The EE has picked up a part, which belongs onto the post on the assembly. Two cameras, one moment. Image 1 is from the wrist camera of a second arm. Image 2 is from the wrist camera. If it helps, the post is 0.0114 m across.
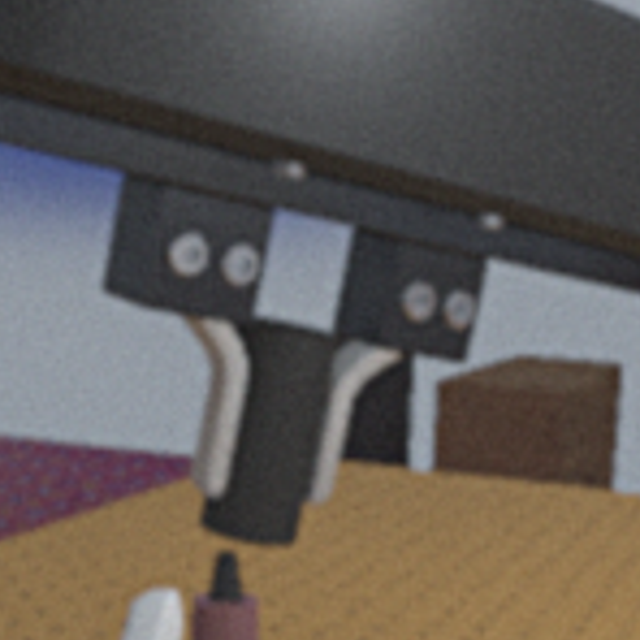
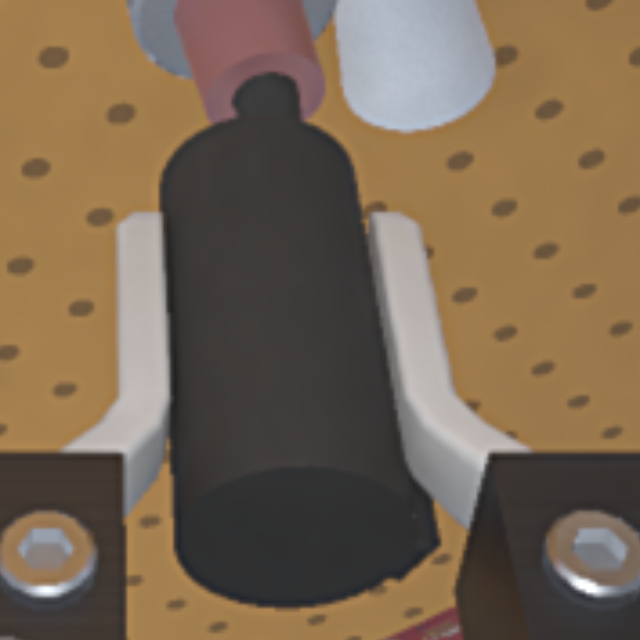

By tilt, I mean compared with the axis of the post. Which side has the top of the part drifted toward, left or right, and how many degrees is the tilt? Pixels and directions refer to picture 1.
Right, 10°
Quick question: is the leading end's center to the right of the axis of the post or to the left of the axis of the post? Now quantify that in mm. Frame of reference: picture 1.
3 mm right
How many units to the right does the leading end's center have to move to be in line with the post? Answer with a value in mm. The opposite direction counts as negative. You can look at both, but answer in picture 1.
-3
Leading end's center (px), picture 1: (247, 533)
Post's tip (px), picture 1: (226, 553)
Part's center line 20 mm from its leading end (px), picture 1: (272, 408)
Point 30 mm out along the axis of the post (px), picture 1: (230, 360)
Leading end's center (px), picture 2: (257, 186)
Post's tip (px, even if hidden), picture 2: (285, 161)
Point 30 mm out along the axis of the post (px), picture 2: (387, 478)
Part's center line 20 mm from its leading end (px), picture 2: (278, 382)
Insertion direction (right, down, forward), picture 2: [-0.15, -0.71, 0.69]
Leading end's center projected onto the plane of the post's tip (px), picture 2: (248, 158)
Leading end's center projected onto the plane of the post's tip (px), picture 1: (247, 552)
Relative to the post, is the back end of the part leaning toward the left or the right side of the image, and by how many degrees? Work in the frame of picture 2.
Toward the left side, 7 degrees
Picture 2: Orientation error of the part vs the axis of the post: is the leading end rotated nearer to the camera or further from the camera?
Further
